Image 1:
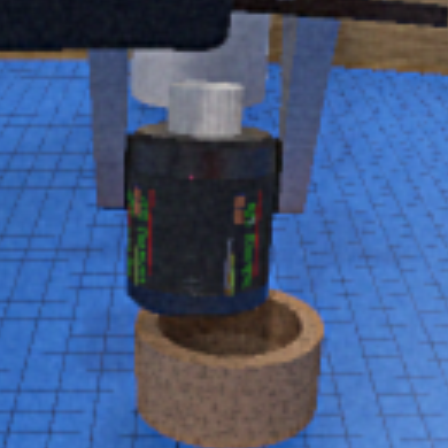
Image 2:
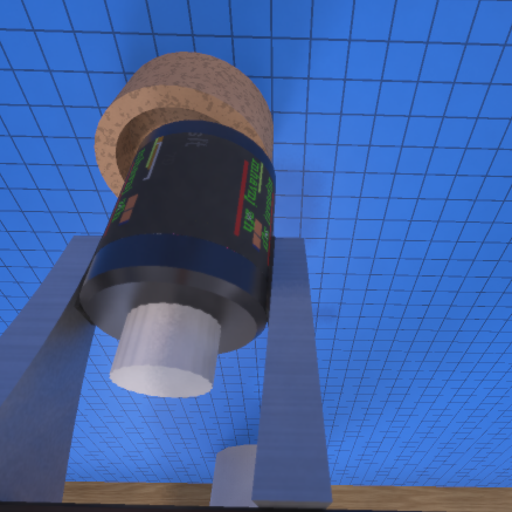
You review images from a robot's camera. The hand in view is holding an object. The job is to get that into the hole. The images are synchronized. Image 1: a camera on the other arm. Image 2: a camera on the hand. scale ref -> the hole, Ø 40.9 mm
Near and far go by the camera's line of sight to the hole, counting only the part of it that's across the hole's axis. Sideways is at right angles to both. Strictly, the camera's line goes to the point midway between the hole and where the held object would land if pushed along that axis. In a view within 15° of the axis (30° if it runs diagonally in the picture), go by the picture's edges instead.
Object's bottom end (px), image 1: (196, 299)
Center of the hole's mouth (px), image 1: (229, 322)
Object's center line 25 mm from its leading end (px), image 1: (200, 209)
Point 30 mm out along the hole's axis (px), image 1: (234, 222)
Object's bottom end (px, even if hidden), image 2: (208, 173)
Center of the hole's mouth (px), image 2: (184, 170)
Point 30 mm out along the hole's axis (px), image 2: (160, 237)
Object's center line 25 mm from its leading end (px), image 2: (192, 244)
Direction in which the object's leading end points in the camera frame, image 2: [0.02, -0.79, 0.61]
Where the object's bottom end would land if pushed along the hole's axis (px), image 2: (213, 155)
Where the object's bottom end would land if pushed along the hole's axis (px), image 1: (195, 330)

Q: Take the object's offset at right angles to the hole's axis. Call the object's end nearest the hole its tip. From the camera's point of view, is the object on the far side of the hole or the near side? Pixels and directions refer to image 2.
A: The near side

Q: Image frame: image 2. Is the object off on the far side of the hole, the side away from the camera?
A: No

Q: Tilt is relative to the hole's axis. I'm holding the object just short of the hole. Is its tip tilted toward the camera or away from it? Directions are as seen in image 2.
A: Toward the camera.

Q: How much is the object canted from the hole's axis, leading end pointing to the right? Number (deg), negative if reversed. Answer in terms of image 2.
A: -3

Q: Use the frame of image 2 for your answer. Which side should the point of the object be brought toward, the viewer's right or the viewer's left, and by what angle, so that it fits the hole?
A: The viewer's right, 3°
